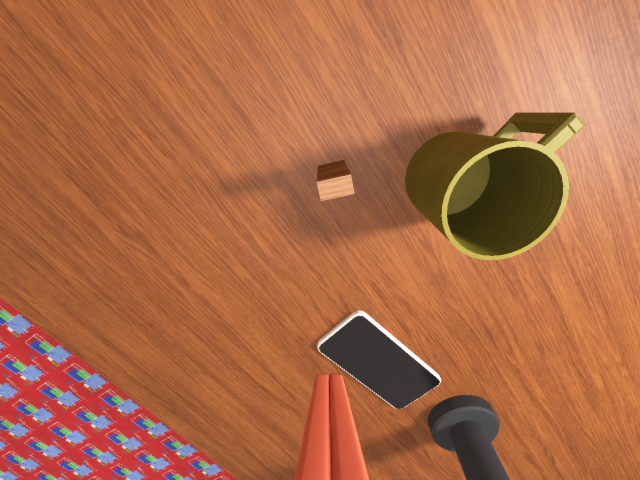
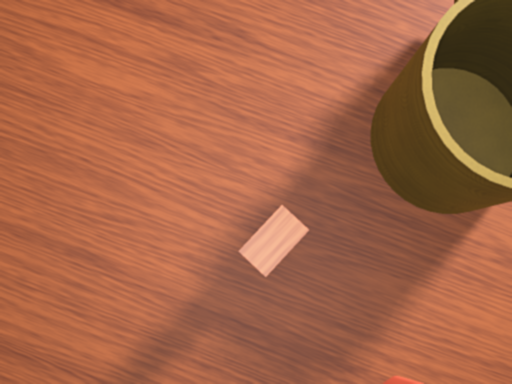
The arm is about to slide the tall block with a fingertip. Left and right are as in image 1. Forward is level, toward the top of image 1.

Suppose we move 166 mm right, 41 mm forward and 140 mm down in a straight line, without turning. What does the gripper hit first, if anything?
The mug
